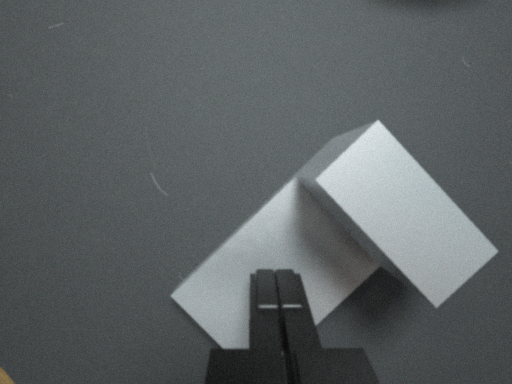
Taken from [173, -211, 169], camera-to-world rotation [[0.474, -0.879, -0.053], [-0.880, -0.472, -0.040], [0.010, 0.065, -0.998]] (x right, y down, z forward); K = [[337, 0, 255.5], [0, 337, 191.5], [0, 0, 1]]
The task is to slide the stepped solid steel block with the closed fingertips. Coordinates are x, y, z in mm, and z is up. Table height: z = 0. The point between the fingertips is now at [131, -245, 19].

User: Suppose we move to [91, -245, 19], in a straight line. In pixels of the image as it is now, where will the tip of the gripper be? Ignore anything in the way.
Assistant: [231, 363]

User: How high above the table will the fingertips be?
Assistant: 19 mm

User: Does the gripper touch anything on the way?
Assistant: No.

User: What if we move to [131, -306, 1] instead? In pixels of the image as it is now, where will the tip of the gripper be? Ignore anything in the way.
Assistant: [376, 330]

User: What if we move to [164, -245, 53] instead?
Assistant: [326, 239]

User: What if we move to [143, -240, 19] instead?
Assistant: [278, 259]
